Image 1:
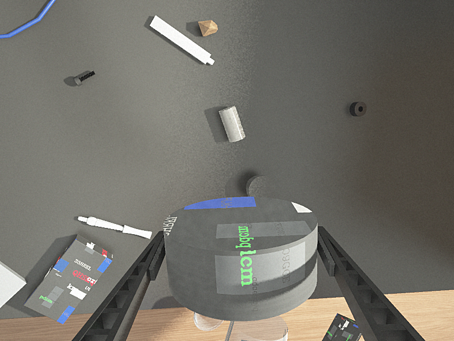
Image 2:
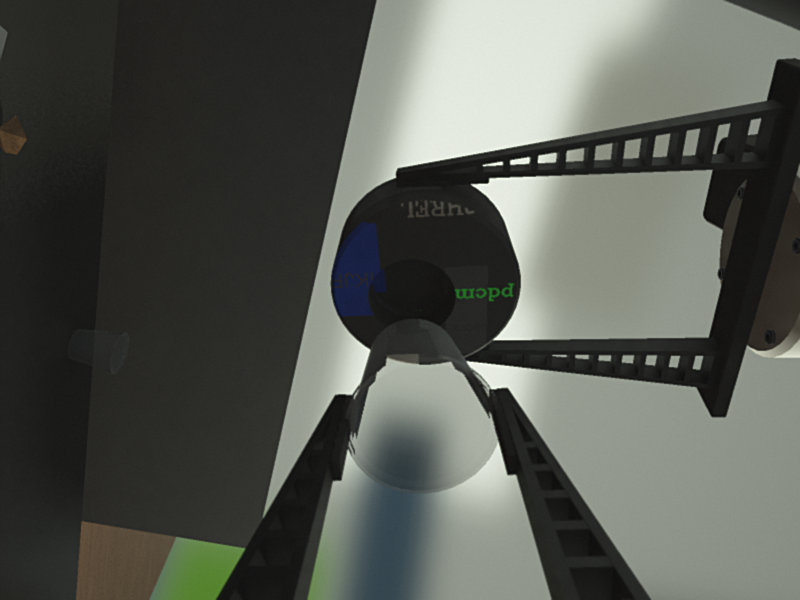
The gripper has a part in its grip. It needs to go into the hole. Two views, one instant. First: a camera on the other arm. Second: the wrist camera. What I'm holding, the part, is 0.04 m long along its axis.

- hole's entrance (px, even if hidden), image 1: (246, 270)
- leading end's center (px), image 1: (259, 322)
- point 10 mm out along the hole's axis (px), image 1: (246, 289)
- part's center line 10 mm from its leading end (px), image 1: (256, 340)
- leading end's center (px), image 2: (412, 359)
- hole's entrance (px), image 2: (411, 298)
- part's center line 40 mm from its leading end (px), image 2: (423, 428)
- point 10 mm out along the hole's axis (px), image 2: (411, 313)
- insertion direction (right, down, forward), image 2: [0.02, -0.53, 0.85]
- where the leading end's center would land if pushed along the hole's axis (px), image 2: (413, 311)
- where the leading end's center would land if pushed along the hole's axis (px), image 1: (258, 270)

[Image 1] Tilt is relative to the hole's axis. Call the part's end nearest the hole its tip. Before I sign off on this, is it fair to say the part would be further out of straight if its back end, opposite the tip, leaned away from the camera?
No

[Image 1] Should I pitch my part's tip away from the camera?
No.

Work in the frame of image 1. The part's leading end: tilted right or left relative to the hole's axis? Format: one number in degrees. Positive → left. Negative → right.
-11

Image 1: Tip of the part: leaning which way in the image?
Right

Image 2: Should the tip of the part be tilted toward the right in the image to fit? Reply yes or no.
yes

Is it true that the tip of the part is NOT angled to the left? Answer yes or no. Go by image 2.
no

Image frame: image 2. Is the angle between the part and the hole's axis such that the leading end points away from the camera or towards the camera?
away

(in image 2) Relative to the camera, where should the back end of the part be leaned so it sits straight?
Away from the camera
